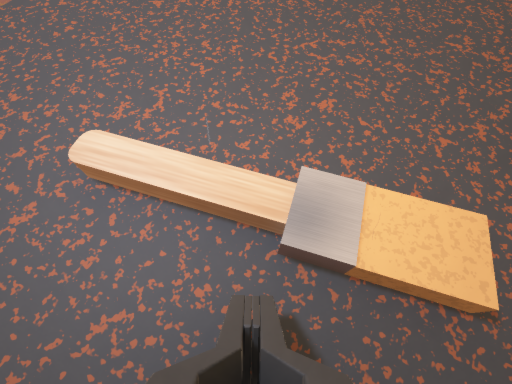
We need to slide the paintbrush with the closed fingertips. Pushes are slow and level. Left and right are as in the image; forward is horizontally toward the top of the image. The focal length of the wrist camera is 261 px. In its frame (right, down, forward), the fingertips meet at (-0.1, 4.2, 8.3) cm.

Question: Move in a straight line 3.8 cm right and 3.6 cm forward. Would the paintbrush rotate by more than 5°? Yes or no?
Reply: Yes
